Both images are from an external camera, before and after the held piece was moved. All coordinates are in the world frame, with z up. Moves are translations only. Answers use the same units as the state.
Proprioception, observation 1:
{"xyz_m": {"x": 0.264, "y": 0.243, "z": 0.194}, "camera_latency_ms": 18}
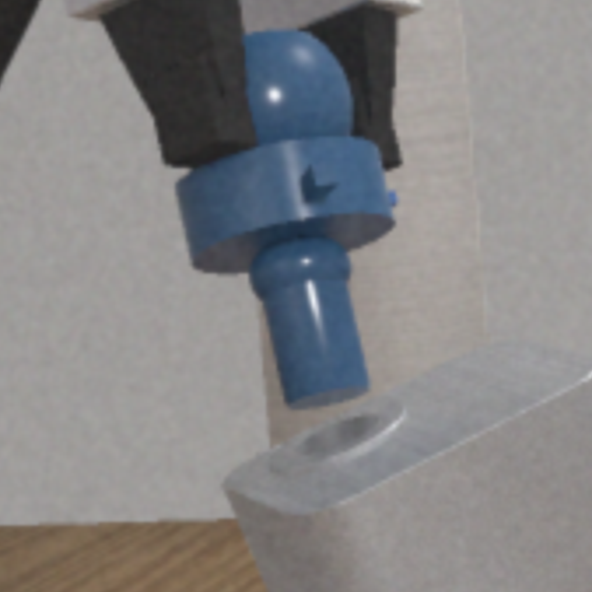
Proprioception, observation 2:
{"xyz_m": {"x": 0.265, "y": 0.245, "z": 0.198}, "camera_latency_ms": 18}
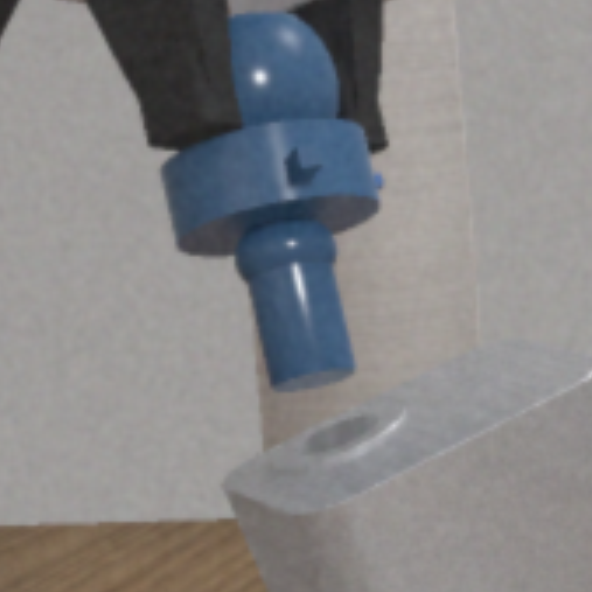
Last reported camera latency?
18 ms

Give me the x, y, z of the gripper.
{"x": 0.265, "y": 0.245, "z": 0.198}

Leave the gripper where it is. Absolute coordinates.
{"x": 0.265, "y": 0.245, "z": 0.198}

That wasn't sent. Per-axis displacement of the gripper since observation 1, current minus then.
{"x": 0.001, "y": 0.002, "z": 0.004}
